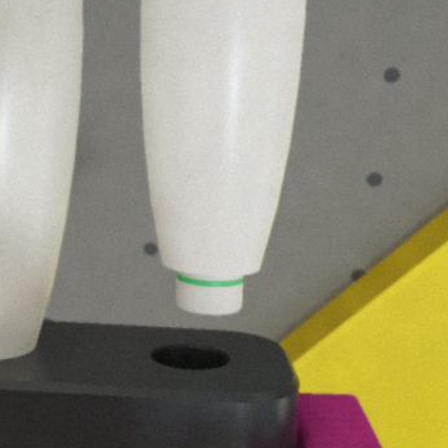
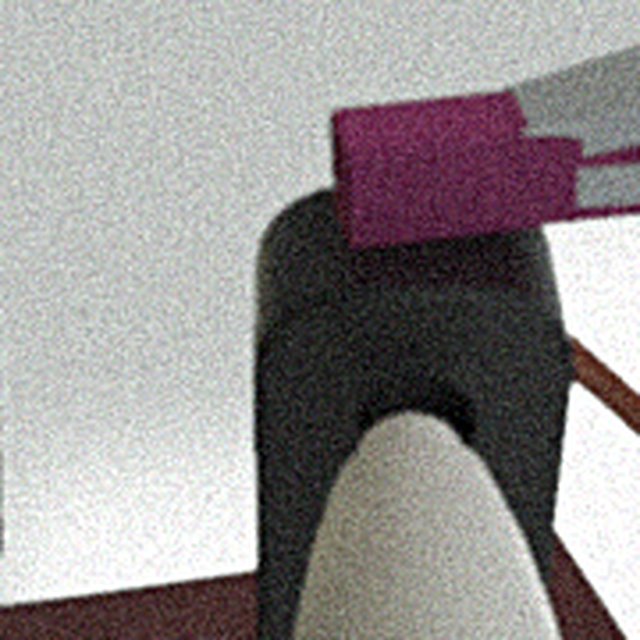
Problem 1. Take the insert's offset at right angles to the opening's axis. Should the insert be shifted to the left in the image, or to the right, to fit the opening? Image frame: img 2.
It should be shifted to the right.
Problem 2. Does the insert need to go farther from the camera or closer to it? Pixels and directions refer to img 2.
Farther from the camera, by 2.1 mm.
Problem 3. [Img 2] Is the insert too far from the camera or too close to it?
Too close to the camera, by 2.1 mm.
